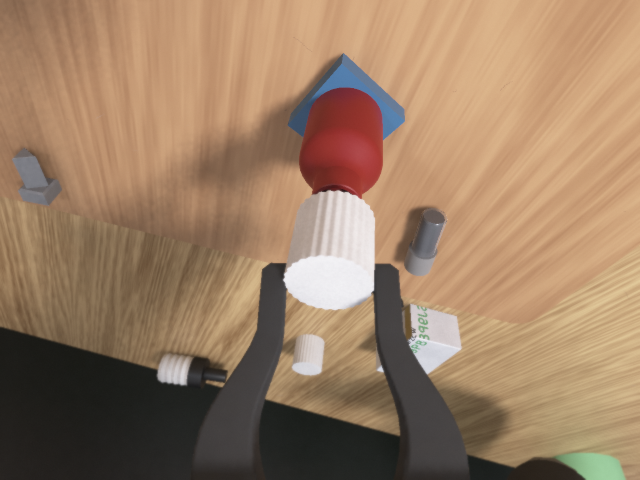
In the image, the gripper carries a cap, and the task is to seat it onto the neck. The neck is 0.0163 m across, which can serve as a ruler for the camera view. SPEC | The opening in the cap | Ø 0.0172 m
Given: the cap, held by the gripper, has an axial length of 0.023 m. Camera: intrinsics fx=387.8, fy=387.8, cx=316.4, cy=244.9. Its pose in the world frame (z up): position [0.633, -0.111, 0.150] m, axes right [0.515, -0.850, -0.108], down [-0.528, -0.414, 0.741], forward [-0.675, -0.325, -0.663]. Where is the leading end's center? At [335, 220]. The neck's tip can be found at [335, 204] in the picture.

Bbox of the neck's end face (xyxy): [310, 184, 361, 222]
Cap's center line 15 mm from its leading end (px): [331, 259]
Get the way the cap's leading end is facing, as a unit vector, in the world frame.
[0.00, 0.00, -1.00]
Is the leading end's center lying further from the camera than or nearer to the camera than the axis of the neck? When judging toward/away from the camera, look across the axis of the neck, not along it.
Nearer
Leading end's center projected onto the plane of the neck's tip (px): [337, 197]
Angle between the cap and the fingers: 17°
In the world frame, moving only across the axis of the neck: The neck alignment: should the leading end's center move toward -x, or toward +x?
-x
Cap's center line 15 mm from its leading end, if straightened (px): [331, 259]
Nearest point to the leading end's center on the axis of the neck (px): [333, 227]
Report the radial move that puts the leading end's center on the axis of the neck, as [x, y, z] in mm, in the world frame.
[-2.8, -1.1, 0.0]
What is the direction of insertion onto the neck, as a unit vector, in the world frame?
[0.00, 0.00, -1.00]
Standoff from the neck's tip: 10.4 mm
